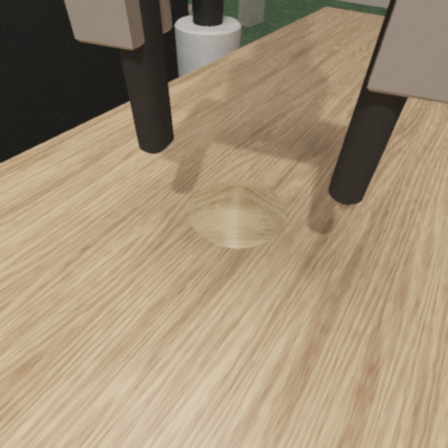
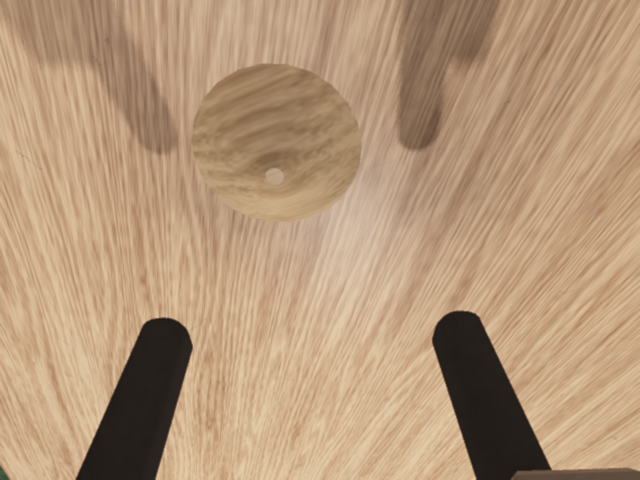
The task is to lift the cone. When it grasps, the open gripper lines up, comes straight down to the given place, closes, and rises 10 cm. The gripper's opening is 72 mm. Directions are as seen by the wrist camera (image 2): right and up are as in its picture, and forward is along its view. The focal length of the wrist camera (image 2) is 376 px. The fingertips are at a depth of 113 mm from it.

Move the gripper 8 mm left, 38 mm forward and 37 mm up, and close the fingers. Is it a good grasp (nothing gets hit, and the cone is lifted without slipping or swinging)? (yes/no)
no

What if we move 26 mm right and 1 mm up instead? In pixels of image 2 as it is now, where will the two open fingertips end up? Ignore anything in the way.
(278, 331) and (516, 325)

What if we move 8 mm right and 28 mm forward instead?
(238, 314) and (430, 310)

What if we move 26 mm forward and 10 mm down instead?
(216, 342) and (410, 337)

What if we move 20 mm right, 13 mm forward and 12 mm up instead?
(265, 288) and (479, 284)

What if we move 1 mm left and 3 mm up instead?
(188, 322) and (428, 316)

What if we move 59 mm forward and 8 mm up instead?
(236, 284) and (393, 281)

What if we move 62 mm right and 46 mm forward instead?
(377, 306) and (546, 302)

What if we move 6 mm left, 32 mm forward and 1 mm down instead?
(204, 316) and (390, 311)
